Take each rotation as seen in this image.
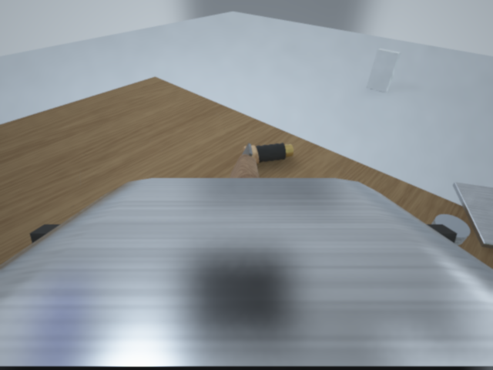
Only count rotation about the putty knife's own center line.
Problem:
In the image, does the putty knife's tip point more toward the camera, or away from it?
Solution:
Away
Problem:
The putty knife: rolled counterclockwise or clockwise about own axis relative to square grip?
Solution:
Clockwise
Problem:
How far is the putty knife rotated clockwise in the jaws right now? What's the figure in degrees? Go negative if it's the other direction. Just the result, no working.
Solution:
28
